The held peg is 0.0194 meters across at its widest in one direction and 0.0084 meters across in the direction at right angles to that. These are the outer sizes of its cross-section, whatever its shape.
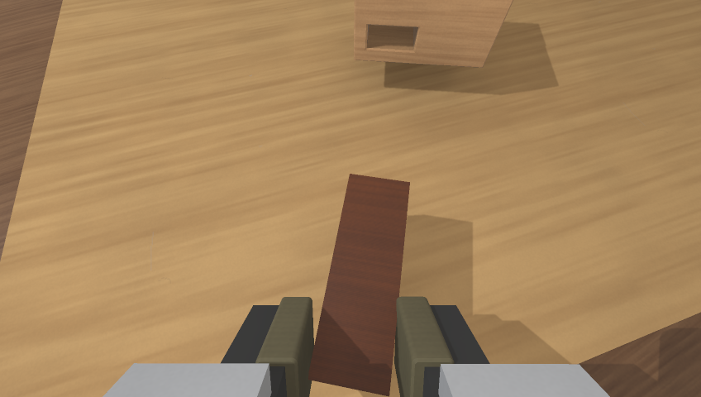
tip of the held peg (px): (378, 184)
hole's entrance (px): (391, 39)
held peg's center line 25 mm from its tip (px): (367, 257)
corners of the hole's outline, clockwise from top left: (367, 25), (418, 28), (413, 51), (366, 48)
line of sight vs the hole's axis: 33.3°
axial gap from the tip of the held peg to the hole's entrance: 77.9 mm
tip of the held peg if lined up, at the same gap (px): (385, 185)
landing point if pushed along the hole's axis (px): (386, 38)
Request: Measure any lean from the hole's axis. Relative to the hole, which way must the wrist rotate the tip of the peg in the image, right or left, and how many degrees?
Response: Left, 4.8 degrees
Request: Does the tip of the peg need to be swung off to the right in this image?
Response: No.
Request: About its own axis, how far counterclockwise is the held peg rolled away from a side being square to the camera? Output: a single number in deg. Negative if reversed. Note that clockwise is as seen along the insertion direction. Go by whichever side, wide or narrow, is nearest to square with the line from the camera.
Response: 0.1
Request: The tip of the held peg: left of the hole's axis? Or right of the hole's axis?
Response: left
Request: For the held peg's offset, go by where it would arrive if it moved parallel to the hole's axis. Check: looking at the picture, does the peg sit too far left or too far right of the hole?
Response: Too far left
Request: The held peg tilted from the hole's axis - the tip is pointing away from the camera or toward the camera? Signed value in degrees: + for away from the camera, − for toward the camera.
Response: -1.1
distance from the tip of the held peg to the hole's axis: 2.3 mm
